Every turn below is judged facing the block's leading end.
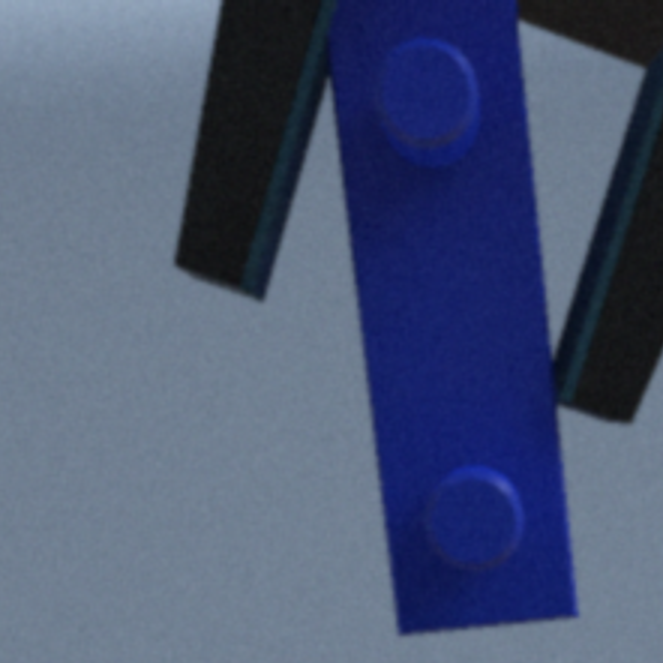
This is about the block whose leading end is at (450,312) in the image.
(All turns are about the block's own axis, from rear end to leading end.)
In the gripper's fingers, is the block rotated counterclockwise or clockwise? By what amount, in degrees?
24.3° counterclockwise
